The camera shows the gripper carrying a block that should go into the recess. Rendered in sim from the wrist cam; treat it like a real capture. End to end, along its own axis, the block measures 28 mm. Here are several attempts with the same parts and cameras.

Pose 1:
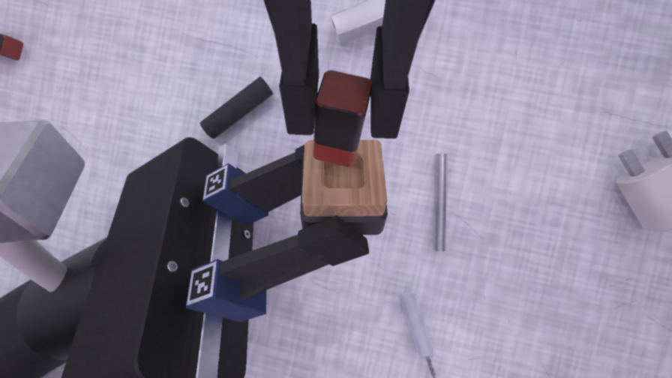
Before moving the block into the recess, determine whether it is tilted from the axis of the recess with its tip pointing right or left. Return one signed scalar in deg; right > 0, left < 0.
-4.2
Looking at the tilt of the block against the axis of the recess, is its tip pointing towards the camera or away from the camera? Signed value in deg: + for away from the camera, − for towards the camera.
4.3

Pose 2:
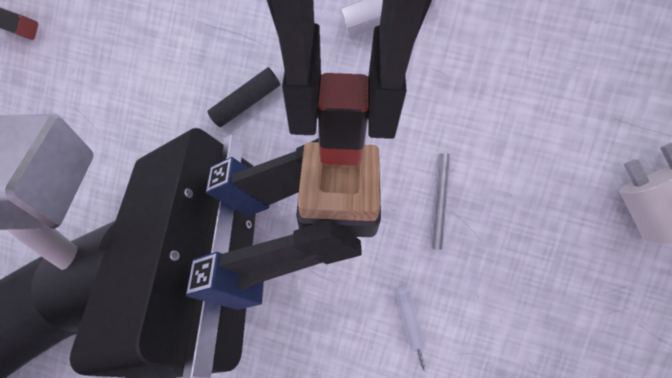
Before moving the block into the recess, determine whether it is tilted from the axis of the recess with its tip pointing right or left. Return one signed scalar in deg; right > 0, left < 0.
0.0
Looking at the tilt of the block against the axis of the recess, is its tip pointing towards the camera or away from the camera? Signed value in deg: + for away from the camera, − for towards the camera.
0.0

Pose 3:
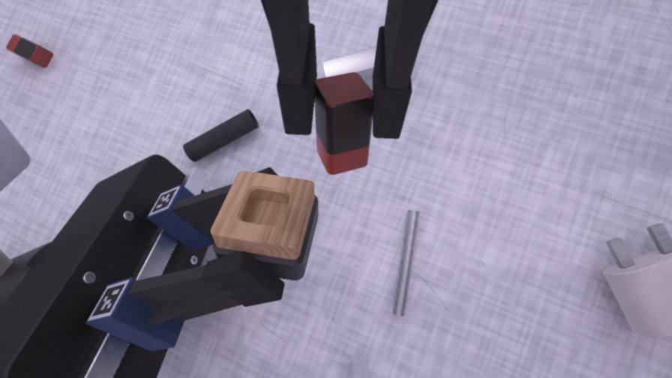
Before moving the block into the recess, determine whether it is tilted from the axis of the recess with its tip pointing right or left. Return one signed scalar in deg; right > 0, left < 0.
1.8
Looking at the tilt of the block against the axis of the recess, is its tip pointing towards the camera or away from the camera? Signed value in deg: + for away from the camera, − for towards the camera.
-0.7

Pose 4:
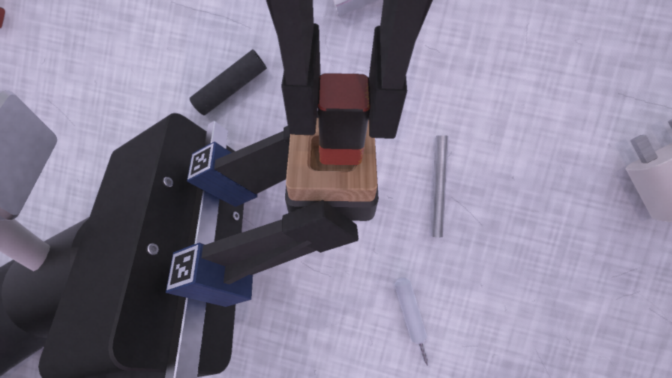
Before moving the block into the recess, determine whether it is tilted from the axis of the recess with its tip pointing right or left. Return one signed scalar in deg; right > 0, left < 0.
-0.7
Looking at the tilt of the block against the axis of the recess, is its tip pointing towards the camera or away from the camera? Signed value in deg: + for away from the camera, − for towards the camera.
0.1

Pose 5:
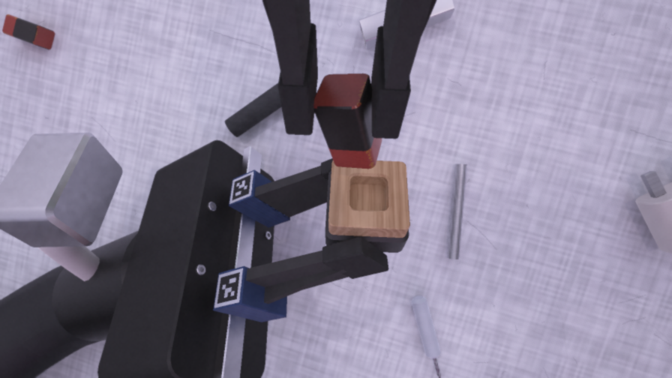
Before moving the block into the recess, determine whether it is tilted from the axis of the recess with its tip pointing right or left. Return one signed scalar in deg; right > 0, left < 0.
15.2
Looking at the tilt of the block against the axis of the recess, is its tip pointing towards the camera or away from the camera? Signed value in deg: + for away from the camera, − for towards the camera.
-3.2

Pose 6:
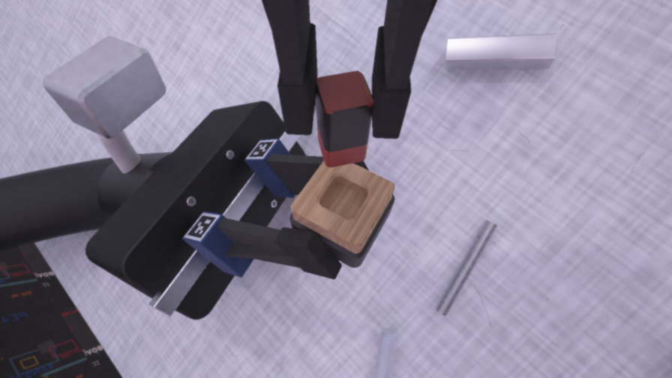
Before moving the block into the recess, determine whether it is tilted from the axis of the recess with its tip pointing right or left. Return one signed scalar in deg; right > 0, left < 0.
0.0
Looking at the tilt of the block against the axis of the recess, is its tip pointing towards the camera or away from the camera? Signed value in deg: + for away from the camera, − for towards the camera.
0.0

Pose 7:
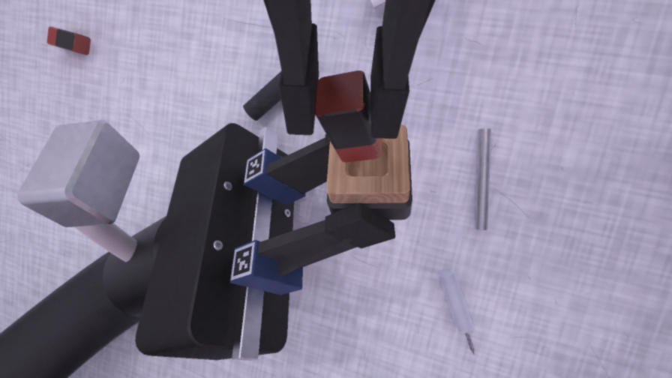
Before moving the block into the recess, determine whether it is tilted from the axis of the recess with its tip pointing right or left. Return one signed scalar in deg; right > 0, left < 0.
8.9
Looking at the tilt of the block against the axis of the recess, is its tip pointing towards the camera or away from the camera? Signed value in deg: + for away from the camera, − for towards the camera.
1.7

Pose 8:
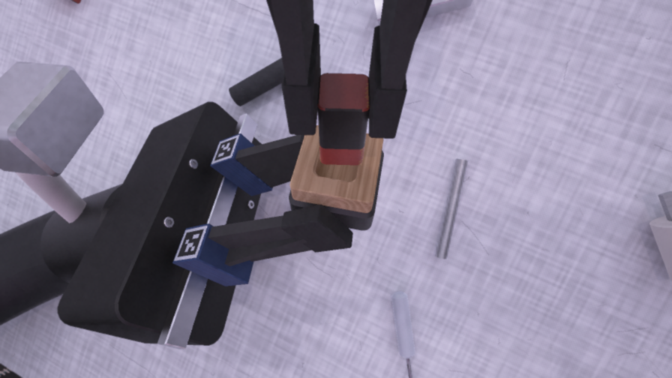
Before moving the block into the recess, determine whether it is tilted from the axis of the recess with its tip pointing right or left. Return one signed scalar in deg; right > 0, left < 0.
0.0
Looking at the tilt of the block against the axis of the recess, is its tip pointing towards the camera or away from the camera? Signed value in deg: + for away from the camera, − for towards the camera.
0.1
